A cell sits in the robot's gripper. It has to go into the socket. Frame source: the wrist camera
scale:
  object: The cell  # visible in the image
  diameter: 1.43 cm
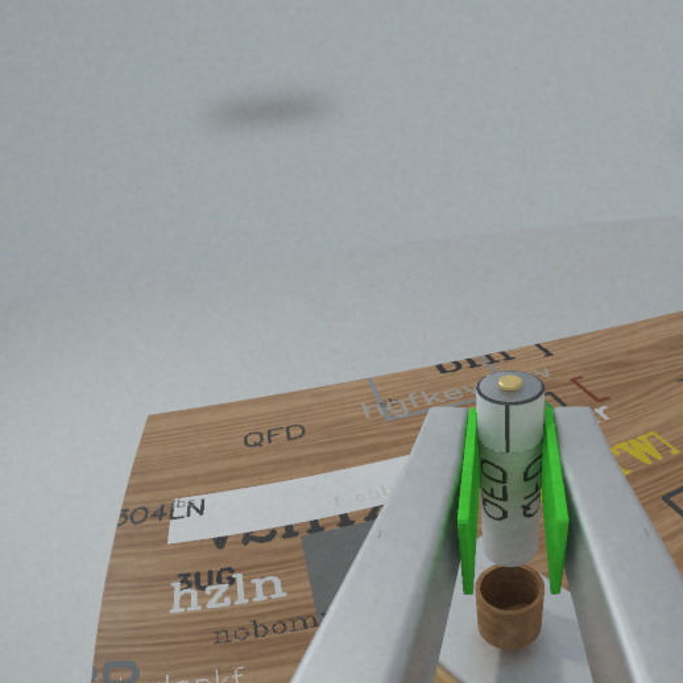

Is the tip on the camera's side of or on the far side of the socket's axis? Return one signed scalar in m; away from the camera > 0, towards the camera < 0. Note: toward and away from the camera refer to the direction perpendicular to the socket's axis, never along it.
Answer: 0.001
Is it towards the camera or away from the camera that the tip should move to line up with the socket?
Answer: towards
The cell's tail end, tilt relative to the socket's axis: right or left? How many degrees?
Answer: 0.2° left
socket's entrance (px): [509, 587]
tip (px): [510, 547]
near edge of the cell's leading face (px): [510, 567]
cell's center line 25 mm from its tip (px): [510, 477]
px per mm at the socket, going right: 3.6
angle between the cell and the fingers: 89.4°
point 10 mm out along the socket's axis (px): [510, 565]
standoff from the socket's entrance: 0.016 m
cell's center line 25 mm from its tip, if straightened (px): [511, 476]
